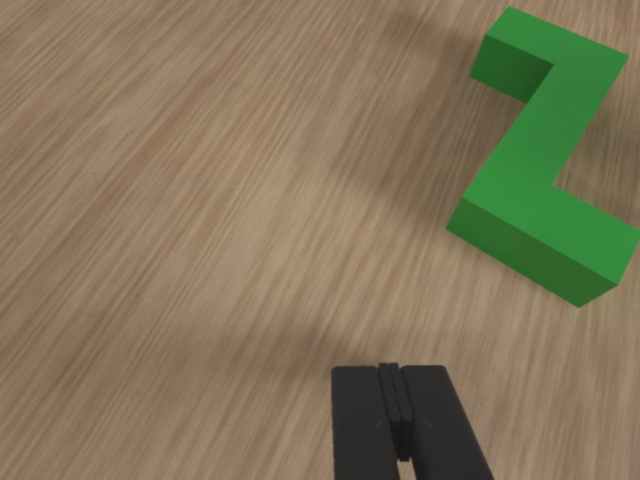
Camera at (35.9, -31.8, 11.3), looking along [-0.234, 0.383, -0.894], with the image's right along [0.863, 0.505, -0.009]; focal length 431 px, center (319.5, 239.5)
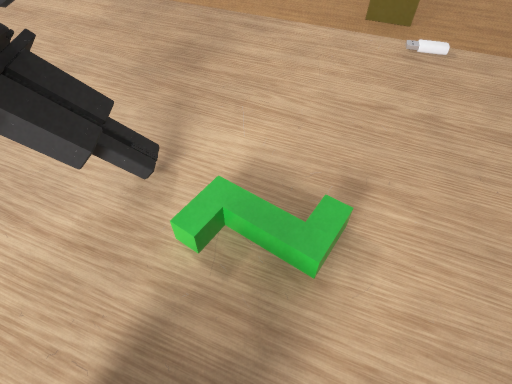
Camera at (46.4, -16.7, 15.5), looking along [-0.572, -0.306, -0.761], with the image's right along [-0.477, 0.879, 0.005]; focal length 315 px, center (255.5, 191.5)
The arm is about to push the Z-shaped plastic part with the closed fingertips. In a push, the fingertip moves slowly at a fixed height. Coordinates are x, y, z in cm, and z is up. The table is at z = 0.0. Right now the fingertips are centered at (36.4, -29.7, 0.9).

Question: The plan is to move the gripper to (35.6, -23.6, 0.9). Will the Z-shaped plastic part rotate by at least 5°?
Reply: Yes

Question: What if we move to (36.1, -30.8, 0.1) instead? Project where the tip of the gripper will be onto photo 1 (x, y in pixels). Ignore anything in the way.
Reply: (350, 417)

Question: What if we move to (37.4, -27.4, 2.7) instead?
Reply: (489, 290)
